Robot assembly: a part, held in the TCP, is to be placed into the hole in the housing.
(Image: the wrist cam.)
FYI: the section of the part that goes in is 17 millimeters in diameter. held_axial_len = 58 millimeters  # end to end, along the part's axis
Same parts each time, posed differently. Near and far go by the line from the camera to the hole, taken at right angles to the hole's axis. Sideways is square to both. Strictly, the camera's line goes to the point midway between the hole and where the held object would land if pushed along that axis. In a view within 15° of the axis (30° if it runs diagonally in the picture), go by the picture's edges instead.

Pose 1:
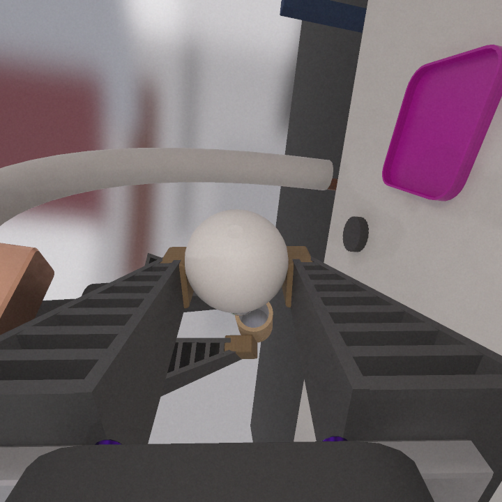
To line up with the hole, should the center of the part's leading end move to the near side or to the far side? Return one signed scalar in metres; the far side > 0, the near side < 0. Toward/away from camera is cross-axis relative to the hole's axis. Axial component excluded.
+0.0033
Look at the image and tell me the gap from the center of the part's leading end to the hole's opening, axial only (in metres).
0.0294 m

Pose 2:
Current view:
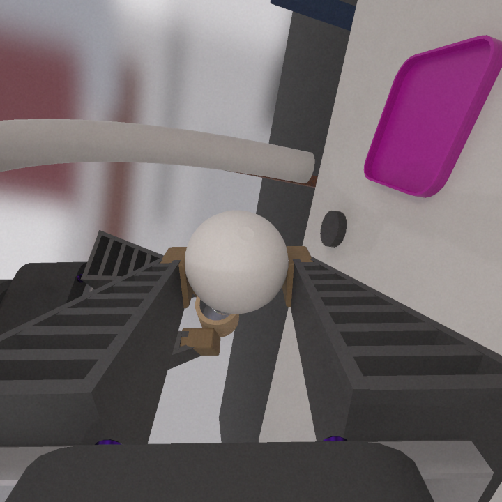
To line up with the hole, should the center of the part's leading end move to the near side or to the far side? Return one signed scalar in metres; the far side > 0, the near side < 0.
+0.0012
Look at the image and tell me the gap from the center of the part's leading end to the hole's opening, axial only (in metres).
0.0065 m

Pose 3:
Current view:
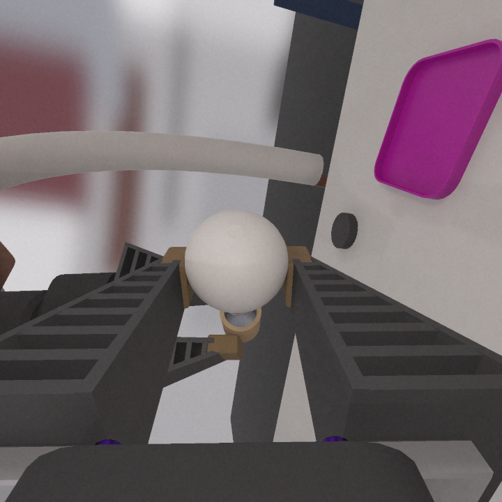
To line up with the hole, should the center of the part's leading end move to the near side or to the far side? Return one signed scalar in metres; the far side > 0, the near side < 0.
0.0000
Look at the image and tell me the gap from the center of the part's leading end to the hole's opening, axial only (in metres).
0.0152 m

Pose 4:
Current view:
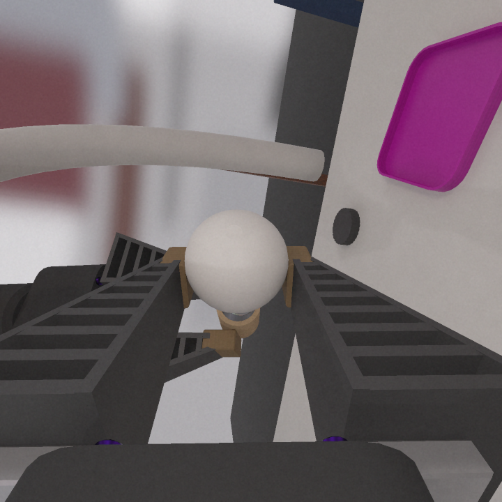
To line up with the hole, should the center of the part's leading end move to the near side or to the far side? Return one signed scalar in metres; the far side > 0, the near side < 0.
-0.0006
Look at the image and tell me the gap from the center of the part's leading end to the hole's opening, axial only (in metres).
0.0033 m

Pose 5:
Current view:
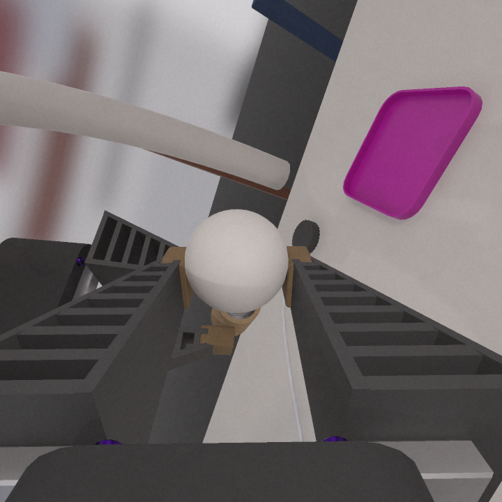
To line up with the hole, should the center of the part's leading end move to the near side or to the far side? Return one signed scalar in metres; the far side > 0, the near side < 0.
+0.0002
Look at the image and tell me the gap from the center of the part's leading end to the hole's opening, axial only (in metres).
0.0020 m

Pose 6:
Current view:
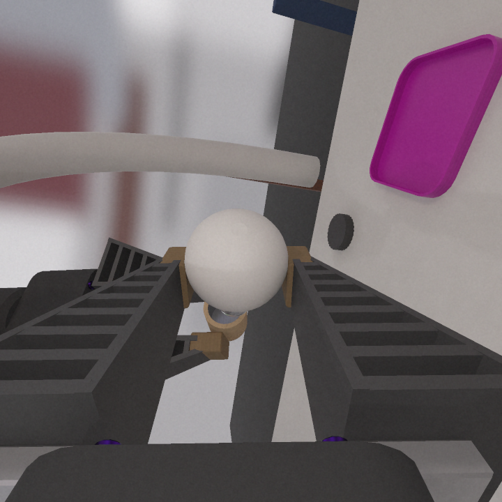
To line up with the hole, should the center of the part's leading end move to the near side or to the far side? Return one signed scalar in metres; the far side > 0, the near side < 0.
+0.0010
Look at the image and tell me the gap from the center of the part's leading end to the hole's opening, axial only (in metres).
0.0082 m

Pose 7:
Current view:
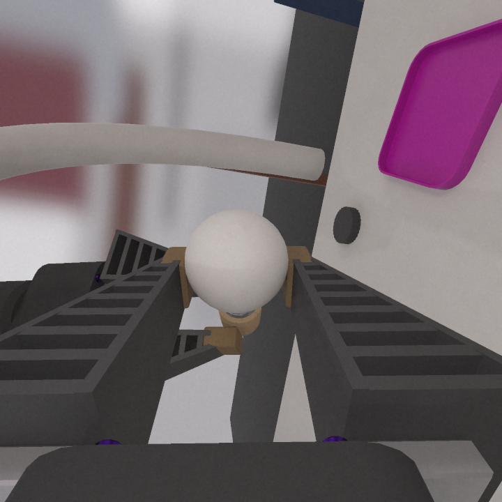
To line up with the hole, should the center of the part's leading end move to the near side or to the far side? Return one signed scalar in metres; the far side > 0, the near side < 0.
+0.0001
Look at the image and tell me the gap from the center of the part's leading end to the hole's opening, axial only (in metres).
0.0011 m

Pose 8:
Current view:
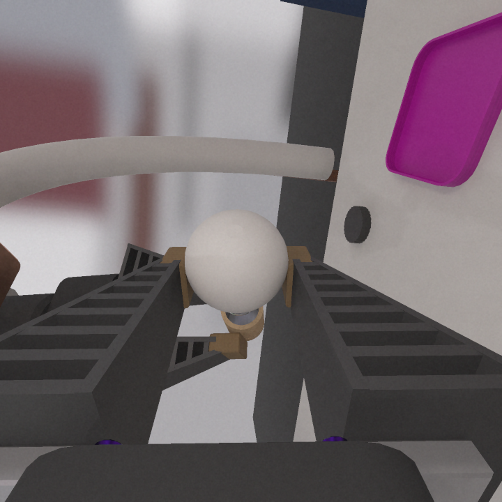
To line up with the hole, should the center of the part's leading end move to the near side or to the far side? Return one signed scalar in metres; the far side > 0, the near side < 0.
-0.0002
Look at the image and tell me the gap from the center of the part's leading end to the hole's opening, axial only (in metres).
0.0112 m
